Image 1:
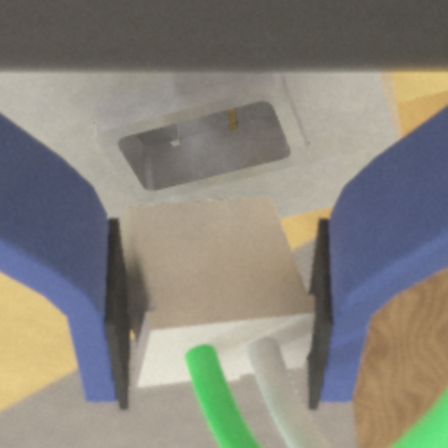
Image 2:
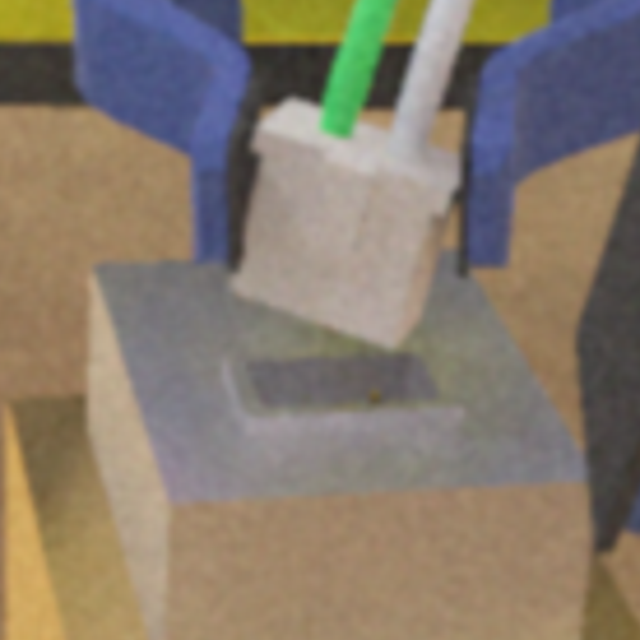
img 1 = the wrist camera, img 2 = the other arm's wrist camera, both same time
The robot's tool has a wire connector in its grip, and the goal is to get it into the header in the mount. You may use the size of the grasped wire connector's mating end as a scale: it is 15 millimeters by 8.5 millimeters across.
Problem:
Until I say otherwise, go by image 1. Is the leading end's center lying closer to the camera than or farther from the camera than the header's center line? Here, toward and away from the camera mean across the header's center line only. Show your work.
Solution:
Image 1: leading end at [191, 228], header at [205, 148]
Image 2: leading end at [323, 305], header at [341, 379]
Let g be the gap along the axis, d the offset away from image 1's camera, and s the offset to the right in image 1
s ≈ -1.9 mm
In image 1 it looks 7.4 mm out along the axis: 0.78 g + 0.62 d + 0.01 s = 7.4
In image 2 it looks 6.1 mm out along the axis: 0.9 g - 0.44 d - 0.01 s = 6.1
Solving: g = 7.8 mm, d = 2.1 mm
Final answer: farther
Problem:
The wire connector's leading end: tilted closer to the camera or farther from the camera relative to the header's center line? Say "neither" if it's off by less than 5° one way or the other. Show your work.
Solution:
Leading end at [191, 228]
10 mm back along its center line: [218, 311]
If it were straight, that would be at [197, 317]
The difference has a component of 2.7 px closer to the camera
At about 5.53 px/mm, that's 2.7 / 5.53 = 0.5 mm
Its tail end leans asin(0.5 / 10) = 3° that way, so its leading end points farther from the camera
Final answer: neither
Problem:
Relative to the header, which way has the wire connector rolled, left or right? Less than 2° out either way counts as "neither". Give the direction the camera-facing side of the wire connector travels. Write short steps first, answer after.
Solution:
Across its leading end, its midline runs from [116, 234] to [263, 222]
Matched to the header, that would run from [121, 258] to [263, 197]
So it's rolled about 29° right
Final answer: right
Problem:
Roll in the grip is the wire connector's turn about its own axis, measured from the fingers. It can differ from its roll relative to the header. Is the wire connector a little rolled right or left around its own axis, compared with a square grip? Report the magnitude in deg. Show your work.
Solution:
Across its leading end, its midline runs from [116, 234] to [263, 222]
Square in the fingers, that would run from [115, 244] to [265, 212]
So it's rolled about 11° right
Final answer: right, 11°
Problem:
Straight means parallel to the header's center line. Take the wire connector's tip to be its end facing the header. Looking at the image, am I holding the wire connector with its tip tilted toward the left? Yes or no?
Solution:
Yes
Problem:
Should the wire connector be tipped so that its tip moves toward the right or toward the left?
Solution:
Its tip should move toward the right.
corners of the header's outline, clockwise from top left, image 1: [113, 139], [269, 98], [293, 156], [146, 193]
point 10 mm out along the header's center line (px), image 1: [211, 233]
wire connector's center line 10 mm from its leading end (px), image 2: [354, 194]
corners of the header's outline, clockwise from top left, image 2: [242, 360], [418, 352], [443, 399], [261, 408]
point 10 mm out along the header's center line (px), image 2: [349, 272]
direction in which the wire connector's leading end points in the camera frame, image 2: [-0.21, 0.84, 0.49]
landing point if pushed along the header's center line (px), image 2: [317, 389]
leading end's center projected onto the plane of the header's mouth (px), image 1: [187, 163]
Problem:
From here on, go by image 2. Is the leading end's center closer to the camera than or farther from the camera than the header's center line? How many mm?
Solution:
closer, 2.0 mm
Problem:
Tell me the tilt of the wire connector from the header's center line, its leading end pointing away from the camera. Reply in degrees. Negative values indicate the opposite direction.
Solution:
-2
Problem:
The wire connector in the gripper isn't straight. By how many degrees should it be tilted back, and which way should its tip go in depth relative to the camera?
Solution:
2°, tip away from the camera
